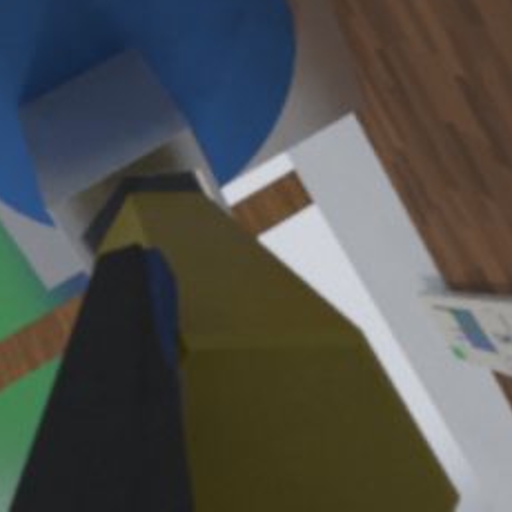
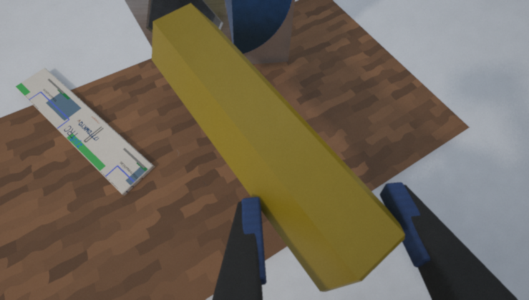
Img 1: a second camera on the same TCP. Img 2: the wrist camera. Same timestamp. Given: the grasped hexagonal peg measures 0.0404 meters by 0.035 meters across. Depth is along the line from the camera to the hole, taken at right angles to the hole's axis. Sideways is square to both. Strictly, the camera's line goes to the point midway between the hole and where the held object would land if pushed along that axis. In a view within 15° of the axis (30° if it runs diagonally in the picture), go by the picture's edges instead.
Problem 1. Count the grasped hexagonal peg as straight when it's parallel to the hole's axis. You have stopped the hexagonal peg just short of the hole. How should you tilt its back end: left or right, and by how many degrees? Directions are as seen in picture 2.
Left, 29.8°

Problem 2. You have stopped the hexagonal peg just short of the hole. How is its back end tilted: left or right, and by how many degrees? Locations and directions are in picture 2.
Right, 29.8°

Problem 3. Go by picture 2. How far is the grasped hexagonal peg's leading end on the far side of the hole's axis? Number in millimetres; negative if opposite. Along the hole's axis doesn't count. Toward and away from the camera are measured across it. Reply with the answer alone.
-0.4
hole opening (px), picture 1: (154,230)
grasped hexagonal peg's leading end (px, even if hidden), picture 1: (167,258)
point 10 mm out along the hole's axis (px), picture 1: (165,253)
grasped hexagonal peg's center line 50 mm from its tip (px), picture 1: (188,306)
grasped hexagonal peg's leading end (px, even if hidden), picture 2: (184,40)
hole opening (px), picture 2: (184,25)
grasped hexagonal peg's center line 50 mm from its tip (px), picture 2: (235,102)
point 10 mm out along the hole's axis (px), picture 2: (183,37)
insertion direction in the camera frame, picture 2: [-0.09, -0.91, 0.40]
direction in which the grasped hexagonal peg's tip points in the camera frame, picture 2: [-0.60, -0.74, 0.30]
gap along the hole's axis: 12.5 mm
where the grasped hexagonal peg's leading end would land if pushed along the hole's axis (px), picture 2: (185,24)
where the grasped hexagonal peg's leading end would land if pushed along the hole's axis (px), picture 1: (153,230)
